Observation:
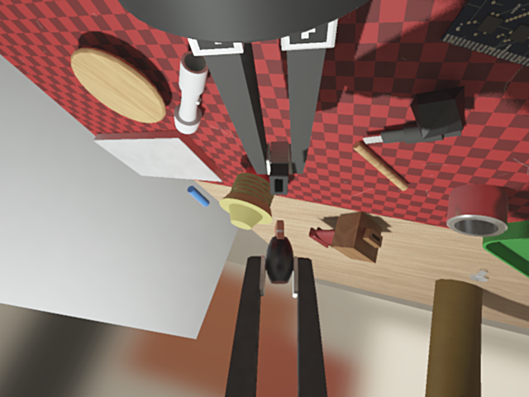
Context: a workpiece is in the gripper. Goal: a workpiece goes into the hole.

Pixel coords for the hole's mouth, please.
[279, 186]
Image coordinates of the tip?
[278, 224]
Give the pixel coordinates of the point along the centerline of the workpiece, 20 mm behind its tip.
[279, 258]
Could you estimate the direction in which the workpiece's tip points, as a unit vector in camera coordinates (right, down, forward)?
[0.01, -0.91, 0.41]
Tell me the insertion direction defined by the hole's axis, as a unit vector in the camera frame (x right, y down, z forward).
[0.05, -0.86, 0.51]
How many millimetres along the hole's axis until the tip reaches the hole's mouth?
28.2 mm
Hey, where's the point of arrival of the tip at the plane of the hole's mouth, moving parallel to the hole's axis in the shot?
[280, 183]
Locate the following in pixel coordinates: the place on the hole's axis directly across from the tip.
[277, 226]
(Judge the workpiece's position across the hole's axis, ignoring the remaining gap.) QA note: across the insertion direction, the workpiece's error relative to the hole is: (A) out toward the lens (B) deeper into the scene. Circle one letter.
A
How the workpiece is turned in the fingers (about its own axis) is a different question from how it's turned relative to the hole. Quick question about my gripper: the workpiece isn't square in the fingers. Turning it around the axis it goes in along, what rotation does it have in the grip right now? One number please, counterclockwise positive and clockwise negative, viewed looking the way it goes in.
-7°
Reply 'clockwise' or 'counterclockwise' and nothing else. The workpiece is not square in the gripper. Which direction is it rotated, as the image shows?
clockwise
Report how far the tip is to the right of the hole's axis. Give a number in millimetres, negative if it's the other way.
0.6
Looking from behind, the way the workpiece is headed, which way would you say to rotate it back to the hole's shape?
Counterclockwise.
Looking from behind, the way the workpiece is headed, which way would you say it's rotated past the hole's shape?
Clockwise.
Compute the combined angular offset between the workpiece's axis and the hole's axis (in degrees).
7
